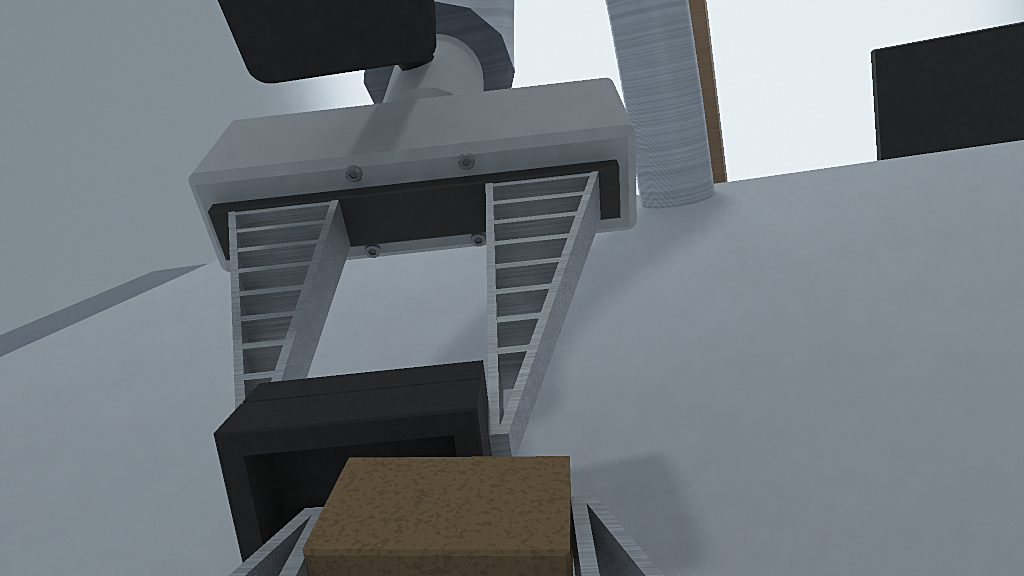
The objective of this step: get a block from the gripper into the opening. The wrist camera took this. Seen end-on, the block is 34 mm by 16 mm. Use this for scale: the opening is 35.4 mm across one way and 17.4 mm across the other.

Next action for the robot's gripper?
Tilt the block's rear end 2° right and 6° toward the camera, pivoting on its leading end. Twist it 3° counterclockwise, as seen from its rear end. Shift the block 16.8 mm left and 8.5 mm away from the camera. Then push it straight in.

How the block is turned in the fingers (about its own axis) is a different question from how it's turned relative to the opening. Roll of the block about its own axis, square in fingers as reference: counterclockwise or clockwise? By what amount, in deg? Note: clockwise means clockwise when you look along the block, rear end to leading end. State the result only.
0°

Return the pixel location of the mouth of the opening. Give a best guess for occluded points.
[356, 492]

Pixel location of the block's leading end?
[462, 499]

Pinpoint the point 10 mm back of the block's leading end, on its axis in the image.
[453, 541]

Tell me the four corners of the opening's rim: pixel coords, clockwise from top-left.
[243, 456], [453, 435], [467, 528], [263, 547]

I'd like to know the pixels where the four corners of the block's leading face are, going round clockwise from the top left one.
[353, 458], [566, 457], [569, 539], [365, 538]

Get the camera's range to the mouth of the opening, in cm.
13.3 cm

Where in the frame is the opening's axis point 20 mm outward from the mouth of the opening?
[327, 564]

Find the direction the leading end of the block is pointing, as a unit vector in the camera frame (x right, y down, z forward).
[0.07, -0.33, 0.94]

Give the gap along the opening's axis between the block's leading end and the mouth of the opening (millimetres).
8.2

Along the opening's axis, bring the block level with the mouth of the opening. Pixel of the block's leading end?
[465, 473]

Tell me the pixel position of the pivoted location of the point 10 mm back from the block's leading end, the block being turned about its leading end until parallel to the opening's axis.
[457, 535]

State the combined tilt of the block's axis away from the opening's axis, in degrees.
7
